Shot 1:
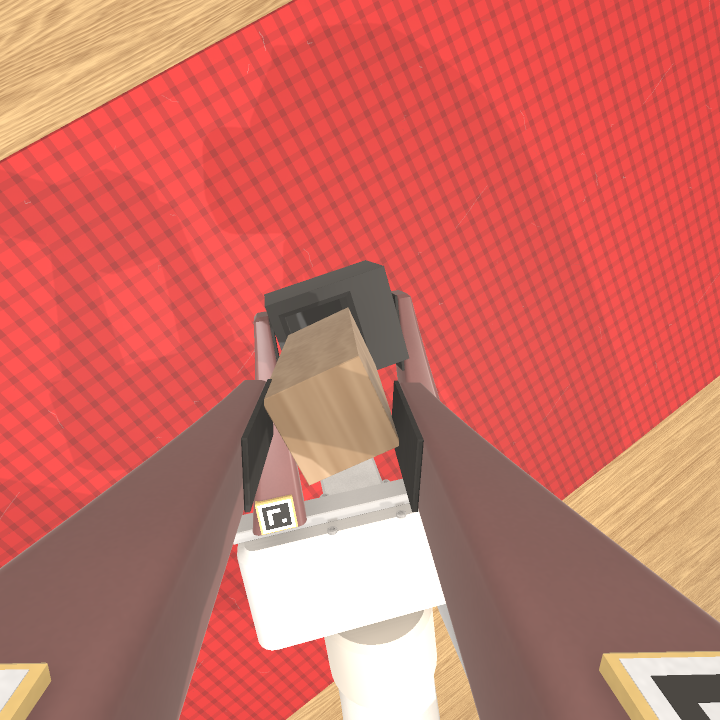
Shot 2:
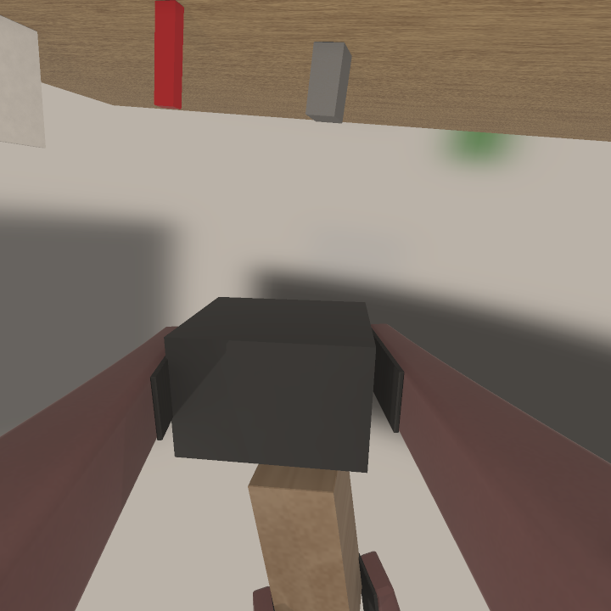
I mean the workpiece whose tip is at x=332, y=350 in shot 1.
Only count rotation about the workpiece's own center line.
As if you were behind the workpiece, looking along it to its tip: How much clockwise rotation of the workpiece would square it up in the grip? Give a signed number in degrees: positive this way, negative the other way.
27

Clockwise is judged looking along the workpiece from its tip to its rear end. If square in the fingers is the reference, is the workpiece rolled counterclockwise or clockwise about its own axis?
clockwise
